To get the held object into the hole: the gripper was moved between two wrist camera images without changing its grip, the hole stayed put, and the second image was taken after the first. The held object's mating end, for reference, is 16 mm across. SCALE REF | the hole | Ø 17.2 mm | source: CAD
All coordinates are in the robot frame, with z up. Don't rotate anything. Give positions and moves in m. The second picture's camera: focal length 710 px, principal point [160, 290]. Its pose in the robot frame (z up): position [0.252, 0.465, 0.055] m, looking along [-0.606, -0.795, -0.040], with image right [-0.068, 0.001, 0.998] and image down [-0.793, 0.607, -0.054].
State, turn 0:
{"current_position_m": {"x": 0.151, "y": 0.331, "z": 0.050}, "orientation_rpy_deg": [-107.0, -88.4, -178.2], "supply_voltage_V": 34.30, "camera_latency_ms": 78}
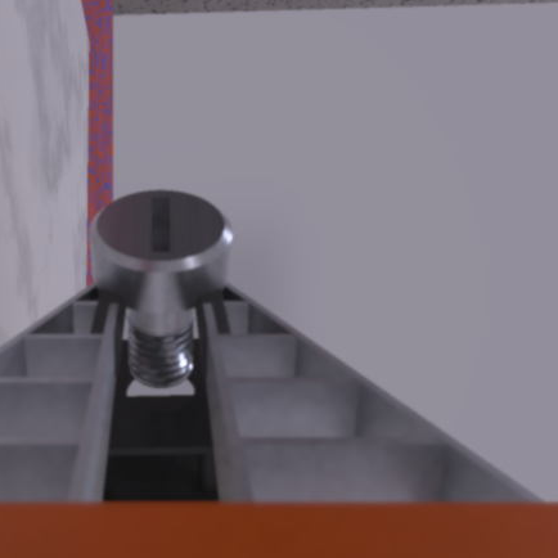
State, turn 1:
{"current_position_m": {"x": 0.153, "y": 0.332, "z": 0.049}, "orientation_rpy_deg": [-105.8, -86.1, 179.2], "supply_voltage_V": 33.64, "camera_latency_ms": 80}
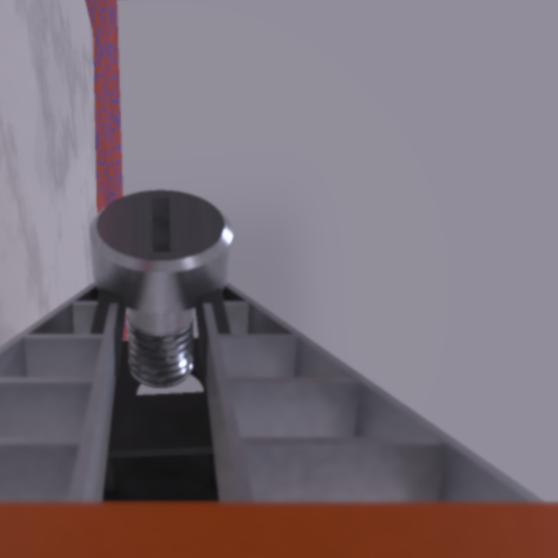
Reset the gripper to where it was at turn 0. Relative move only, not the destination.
{"x": -0.002, "y": -0.001, "z": 0.001}
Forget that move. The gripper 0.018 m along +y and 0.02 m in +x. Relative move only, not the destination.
{"x": 0.020, "y": 0.018, "z": 0.000}
